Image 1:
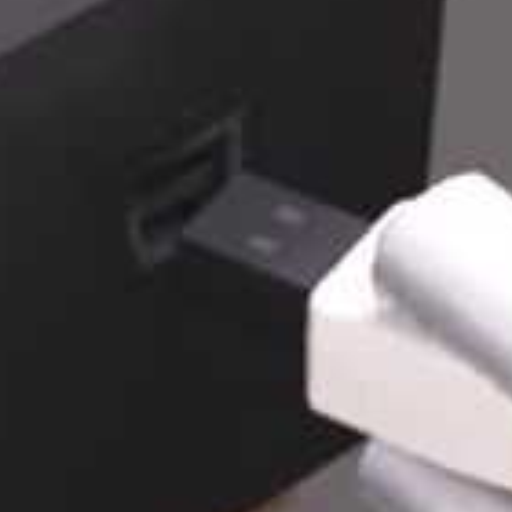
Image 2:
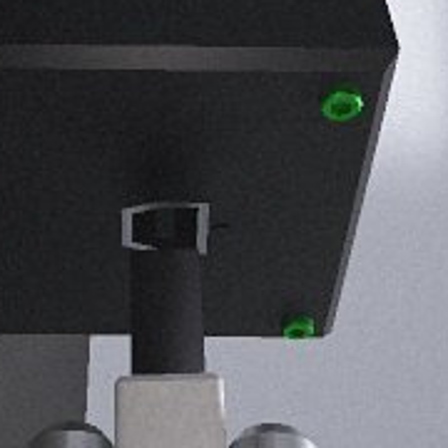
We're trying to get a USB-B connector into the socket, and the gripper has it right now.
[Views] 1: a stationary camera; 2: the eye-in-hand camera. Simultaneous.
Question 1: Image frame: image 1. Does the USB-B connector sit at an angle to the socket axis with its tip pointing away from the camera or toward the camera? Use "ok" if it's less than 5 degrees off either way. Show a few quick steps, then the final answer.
If it were straight, the USB-B connector would be seen about 57° from end-on
It's seen about 65° from end-on
Its tail end leans 65 - 57 = 8° away from the camera, so its tip points toward the camera
So: Toward
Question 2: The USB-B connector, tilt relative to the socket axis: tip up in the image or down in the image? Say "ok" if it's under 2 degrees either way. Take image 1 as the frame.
Down
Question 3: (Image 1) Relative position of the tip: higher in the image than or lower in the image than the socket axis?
Lower
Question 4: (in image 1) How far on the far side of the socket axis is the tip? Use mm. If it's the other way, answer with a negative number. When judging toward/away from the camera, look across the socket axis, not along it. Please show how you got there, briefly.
Image 1: tip at [207, 241], socket at [184, 196]
Image 2: tip at [164, 257], socket at [164, 228]
Let g be the gap along the axis, d the offset away from image 1's camera, and s the offset downward in image 1
s ≈ 1.5 mm
In image 1 it looks 3.2 mm out along the axis: 0.83 g + 0.56 d = 3.2
In image 2 it looks -0.1 mm across the axis (right is positive): -0.8 d - 0.6 s = -0.1
Solving: g = 4.5 mm, d = -1.0 mm
So: -1.0
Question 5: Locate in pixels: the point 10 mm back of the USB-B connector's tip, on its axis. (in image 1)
[329, 292]
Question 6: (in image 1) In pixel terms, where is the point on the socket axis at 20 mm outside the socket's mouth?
[379, 345]
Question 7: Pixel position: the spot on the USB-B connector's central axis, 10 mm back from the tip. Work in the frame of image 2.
[167, 361]
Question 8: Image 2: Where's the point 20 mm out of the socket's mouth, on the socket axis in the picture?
[163, 421]
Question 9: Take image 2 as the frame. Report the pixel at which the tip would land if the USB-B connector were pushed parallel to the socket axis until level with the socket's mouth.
[164, 219]
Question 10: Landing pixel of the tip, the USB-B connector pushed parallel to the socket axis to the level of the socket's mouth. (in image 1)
[164, 208]
